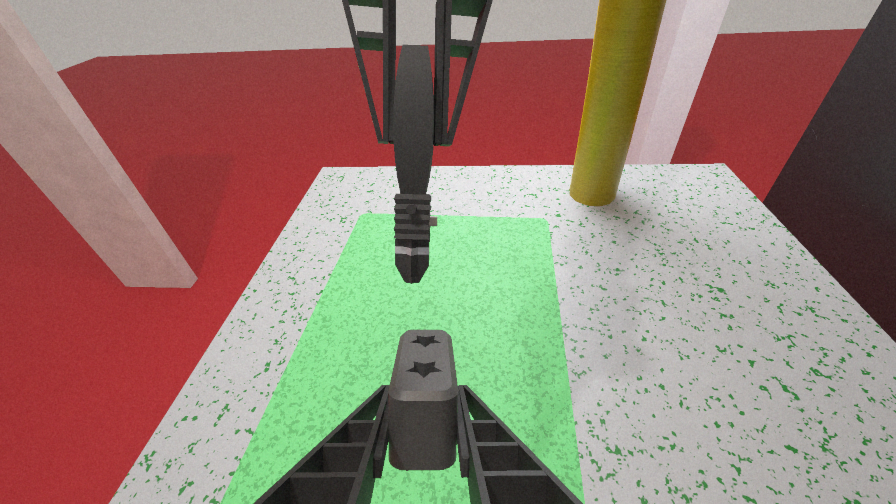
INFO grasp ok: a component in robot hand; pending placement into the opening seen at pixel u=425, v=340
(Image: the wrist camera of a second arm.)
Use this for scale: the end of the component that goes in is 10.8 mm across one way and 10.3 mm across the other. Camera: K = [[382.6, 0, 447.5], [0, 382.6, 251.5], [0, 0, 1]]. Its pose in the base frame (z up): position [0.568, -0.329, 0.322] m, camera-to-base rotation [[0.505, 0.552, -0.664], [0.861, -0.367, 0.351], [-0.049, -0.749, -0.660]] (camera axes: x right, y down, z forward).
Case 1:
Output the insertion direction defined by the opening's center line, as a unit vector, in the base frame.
[0.42, -0.32, -0.85]
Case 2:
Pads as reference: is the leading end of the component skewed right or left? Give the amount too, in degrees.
Left, 1°
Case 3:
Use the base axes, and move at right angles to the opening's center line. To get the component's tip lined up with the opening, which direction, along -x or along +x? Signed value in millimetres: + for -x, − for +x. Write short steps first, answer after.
Move right ≈ 4.8 mm, along [0.46, 0.88, -0.11]
Move farther from the camera ≈ 8.9 mm, along [-0.78, 0.35, -0.52]
x: 4.8 × 0.46 + 8.9 × -0.78 = -4.7 mm
=> +4.7
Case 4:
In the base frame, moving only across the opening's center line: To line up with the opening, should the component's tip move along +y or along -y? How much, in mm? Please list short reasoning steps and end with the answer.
Move right ≈ 4.8 mm, along [0.46, 0.88, -0.11]
Move farther from the camera ≈ 8.9 mm, along [-0.78, 0.35, -0.52]
y: 4.8 × 0.88 + 8.9 × 0.35 = 7.3 mm
=> +y, 7.3 mm
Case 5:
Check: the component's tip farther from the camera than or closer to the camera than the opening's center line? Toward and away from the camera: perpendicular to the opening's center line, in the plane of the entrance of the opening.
Closer
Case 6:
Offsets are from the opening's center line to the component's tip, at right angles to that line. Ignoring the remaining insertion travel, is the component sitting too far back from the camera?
No.
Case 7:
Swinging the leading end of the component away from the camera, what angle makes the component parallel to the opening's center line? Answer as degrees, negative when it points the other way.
0
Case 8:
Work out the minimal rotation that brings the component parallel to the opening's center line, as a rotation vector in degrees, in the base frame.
[0, 0, 0]
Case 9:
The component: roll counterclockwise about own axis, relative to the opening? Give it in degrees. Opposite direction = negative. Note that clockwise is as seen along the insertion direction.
-2
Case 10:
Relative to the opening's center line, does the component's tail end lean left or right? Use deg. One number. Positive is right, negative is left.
+1
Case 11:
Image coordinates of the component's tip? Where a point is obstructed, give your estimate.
[412, 282]
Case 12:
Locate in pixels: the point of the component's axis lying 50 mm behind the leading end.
[415, 121]
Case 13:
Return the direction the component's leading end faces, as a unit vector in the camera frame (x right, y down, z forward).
[-0.03, 0.99, 0.16]
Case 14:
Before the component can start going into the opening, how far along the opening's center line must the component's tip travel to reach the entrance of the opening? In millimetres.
23.6 mm
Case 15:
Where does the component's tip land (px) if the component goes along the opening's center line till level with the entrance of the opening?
[411, 351]
